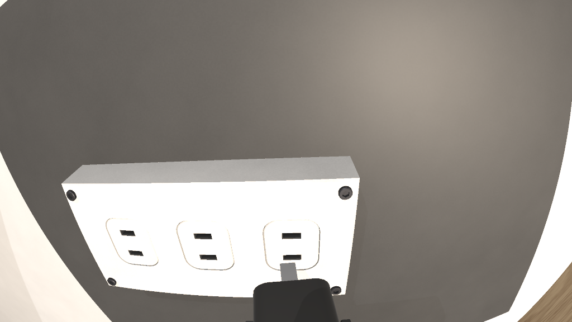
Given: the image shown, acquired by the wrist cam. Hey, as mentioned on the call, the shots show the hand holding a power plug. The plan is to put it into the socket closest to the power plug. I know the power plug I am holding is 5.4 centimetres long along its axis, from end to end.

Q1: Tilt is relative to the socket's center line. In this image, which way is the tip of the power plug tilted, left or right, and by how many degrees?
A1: Left, 5 degrees
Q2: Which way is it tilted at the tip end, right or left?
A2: left
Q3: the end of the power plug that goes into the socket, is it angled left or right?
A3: left
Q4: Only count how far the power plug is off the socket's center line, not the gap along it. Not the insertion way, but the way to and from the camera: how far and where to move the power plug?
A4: 8.4 mm closer to the camera
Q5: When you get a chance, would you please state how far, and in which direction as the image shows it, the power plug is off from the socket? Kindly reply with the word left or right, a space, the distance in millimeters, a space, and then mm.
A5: left 1.8 mm
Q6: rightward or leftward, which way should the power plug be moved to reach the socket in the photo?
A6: rightward
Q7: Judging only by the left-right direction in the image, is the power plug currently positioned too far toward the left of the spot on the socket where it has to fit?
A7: Yes
